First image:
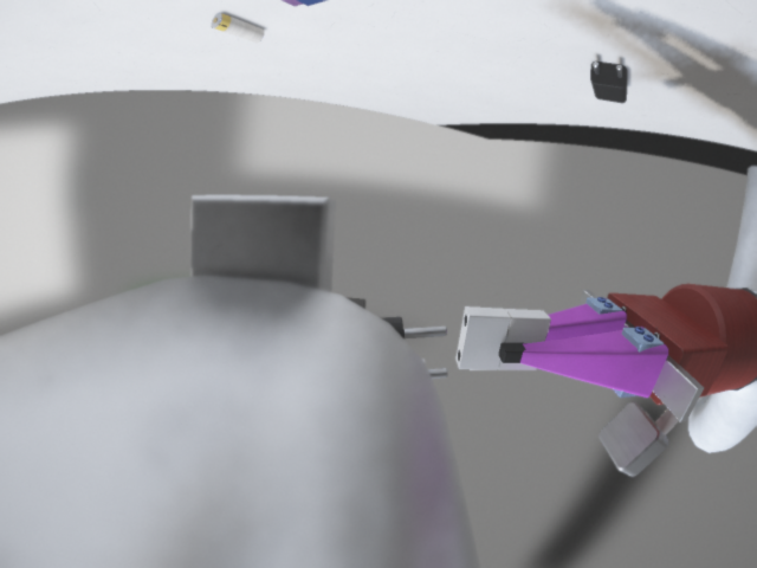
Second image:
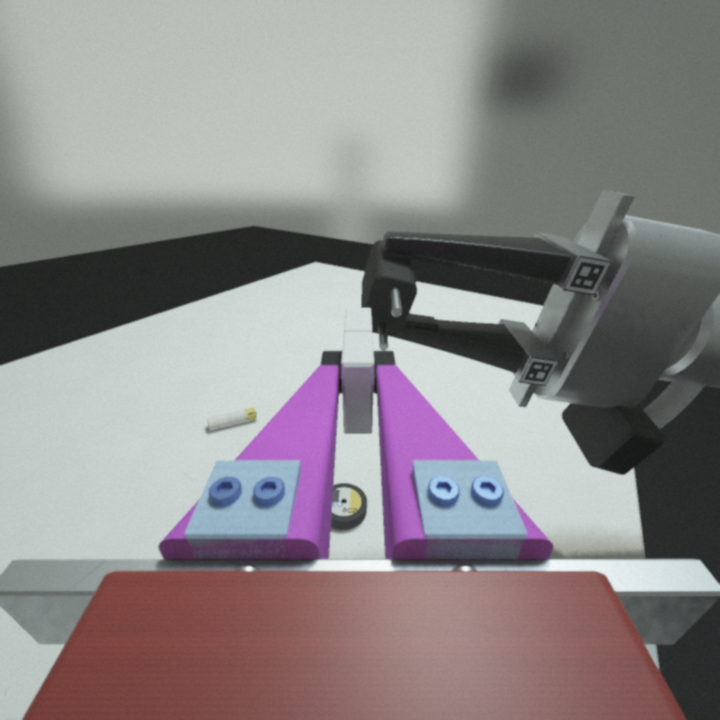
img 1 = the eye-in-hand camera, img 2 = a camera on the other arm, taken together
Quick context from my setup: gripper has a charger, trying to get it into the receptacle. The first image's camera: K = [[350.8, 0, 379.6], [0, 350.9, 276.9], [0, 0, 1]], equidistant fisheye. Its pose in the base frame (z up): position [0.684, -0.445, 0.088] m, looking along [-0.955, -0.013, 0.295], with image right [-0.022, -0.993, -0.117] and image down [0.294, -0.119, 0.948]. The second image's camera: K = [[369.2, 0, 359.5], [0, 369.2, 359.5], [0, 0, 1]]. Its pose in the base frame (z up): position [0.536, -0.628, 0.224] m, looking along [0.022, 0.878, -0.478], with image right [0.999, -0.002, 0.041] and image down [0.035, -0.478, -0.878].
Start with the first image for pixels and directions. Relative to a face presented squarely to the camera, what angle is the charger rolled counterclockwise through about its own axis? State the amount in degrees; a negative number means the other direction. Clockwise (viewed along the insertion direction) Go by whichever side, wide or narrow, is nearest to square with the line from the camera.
-18

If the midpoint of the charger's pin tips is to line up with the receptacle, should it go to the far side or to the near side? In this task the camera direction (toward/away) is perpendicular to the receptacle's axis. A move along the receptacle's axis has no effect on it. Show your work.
The first image: tip at (446, 352), receptacle at (462, 338)
The second image: tip at (390, 330), receptacle at (358, 340)
Let g be the gap along the axis, d the offset away from the first image's camera, and s the offset downward in the first image
s ≈ 6.5 mm
In the first image it looks 6.3 mm out along the axis: 0.97 g + 0.24 d = 6.3
In the second image it looks 14.0 mm across the axis (right is positive): -0.87 d + 0.49 s = 14.0
Solving: g = 9.6 mm, d = -12.4 mm
Answer: far side

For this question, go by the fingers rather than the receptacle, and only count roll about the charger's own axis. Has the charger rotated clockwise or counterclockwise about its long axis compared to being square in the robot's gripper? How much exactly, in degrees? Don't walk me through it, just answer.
counterclockwise, 5 degrees

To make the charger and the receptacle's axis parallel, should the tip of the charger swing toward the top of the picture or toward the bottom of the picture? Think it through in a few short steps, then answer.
Tip at (446, 352)
10 mm back along its center line: (423, 353)
If it were straight, that would be at (424, 351)
The difference has a component of 2.7 px toward the bottom of the picture
At about 2.32 px/mm, that's 2.7 / 2.32 = 1.2 mm
Its back end leans asin(1.2 / 10) = 7° that way, so its tip points toward the top of the picture
Answer: down

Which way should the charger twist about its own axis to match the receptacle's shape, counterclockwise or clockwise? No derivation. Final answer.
clockwise

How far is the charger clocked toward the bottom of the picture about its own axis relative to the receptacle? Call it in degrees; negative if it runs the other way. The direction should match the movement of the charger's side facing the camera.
-15

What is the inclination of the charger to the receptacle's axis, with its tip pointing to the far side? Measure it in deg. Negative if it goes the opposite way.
-3

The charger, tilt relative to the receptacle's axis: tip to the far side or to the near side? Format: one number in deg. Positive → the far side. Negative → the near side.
-3

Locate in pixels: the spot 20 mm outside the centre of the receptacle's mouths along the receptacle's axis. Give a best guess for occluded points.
(420, 336)

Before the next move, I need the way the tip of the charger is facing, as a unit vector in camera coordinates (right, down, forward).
[1.00, -0.06, -0.03]

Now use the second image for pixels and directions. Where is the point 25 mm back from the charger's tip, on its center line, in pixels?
(387, 301)

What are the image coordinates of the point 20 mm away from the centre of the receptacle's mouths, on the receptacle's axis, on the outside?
(358, 319)

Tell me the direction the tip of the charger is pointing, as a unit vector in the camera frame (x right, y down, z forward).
[-0.01, 0.63, -0.78]

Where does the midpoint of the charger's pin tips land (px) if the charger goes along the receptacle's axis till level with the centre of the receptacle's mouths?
(391, 341)

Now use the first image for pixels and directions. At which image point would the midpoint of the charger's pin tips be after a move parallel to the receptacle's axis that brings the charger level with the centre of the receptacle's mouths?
(468, 353)

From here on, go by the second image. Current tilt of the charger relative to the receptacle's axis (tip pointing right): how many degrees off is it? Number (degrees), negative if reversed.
-1
